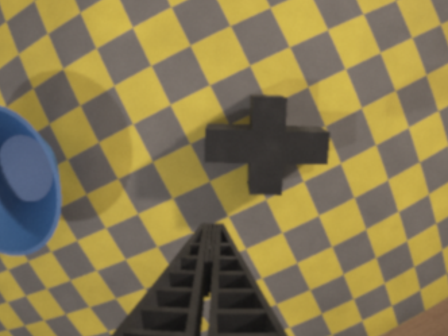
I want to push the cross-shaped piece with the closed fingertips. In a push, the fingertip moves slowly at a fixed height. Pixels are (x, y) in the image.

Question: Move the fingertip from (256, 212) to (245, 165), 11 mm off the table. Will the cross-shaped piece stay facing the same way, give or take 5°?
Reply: No.
